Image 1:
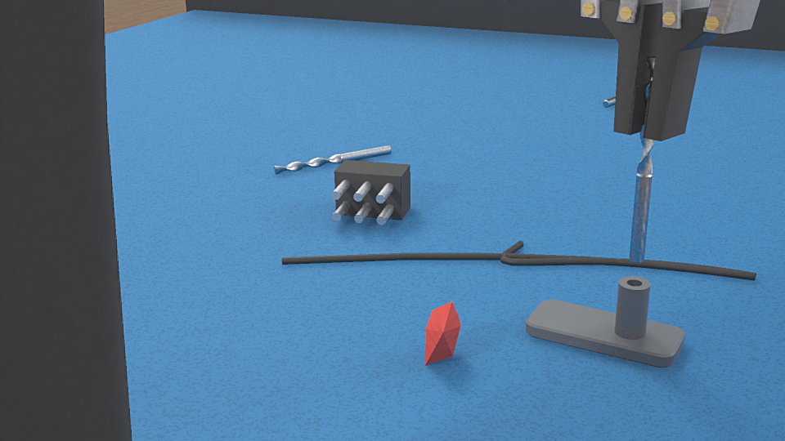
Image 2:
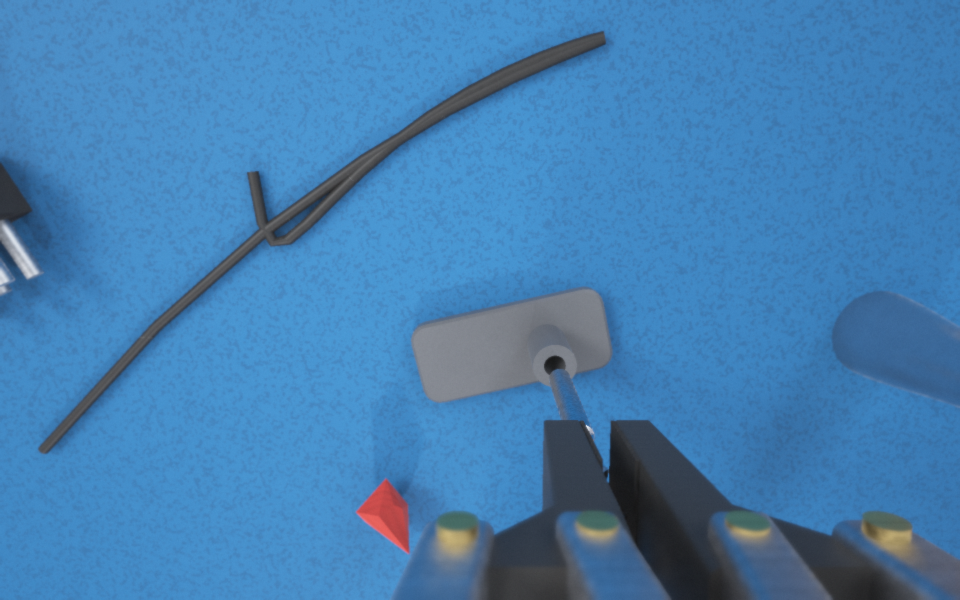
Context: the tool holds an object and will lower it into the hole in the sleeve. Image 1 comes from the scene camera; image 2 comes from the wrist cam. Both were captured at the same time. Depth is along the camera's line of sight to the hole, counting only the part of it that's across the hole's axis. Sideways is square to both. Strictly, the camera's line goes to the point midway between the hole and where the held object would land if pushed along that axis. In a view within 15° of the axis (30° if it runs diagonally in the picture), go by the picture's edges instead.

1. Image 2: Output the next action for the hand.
It's lined up and straight, so push it straight in.
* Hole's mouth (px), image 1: (634, 282)
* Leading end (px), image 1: (636, 260)
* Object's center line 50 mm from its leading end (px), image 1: (647, 136)
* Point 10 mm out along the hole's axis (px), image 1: (636, 259)
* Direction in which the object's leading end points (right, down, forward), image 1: [0.02, 0.92, 0.38]
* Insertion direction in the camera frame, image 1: [0.02, 0.92, 0.38]
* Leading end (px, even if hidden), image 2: (559, 378)
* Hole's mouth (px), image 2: (554, 366)
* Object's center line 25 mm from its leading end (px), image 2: (573, 417)
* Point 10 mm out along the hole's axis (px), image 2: (559, 378)
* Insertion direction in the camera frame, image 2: [0.00, -0.22, 0.98]
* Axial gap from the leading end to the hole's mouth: 10 mm
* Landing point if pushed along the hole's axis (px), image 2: (554, 366)
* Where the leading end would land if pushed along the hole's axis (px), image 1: (634, 283)
